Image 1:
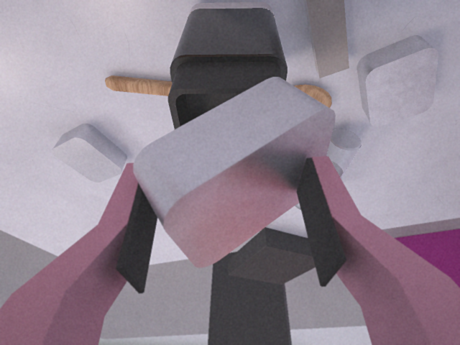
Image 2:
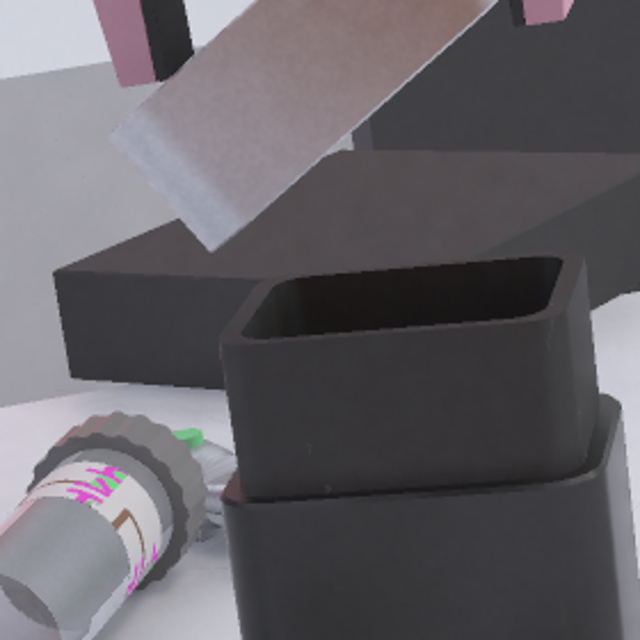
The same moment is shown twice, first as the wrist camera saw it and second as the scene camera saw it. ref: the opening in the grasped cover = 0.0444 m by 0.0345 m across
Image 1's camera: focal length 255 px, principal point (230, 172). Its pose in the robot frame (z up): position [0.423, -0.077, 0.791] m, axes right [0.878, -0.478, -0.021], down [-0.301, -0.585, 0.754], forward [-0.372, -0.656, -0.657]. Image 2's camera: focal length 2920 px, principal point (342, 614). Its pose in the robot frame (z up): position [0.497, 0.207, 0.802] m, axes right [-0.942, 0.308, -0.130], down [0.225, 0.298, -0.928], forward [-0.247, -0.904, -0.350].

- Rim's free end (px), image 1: (227, 126)
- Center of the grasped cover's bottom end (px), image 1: (224, 158)
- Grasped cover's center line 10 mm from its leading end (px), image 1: (243, 178)
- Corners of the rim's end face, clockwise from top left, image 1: (165, 88), (289, 88), (277, 156), (180, 155)
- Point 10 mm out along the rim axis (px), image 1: (227, 143)
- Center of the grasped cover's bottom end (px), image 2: (368, 104)
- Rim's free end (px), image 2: (405, 296)
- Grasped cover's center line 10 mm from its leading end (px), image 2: (312, 40)
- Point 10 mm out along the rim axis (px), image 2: (395, 218)
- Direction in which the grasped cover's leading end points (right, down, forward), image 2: [0.66, 0.73, 0.18]
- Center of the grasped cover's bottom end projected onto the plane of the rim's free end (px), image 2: (395, 316)
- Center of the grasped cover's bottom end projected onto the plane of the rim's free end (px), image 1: (226, 107)

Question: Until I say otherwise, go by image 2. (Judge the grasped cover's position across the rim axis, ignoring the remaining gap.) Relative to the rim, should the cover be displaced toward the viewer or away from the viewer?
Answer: Away from the viewer

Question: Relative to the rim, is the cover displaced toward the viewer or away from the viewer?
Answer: Toward the viewer

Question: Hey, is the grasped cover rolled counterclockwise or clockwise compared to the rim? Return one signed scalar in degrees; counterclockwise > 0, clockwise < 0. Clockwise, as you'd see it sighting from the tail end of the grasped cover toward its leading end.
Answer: 9

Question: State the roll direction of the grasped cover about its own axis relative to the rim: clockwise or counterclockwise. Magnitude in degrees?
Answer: 9 degrees counterclockwise

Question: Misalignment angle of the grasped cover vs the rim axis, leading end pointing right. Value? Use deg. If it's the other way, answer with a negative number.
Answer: 34

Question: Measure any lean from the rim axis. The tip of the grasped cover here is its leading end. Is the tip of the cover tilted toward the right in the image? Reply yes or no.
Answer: yes

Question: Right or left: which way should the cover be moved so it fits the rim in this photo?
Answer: right

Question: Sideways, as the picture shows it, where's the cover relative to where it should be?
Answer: Too far left

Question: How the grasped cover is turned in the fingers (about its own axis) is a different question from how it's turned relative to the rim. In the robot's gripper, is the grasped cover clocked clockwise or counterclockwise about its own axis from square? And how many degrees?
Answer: 9 degrees counterclockwise

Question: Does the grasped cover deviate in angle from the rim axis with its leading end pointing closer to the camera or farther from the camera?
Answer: Closer

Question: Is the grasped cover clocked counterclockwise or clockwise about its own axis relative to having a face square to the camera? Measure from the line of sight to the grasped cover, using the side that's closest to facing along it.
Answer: Clockwise

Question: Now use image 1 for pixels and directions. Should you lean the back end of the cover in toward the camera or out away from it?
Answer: away
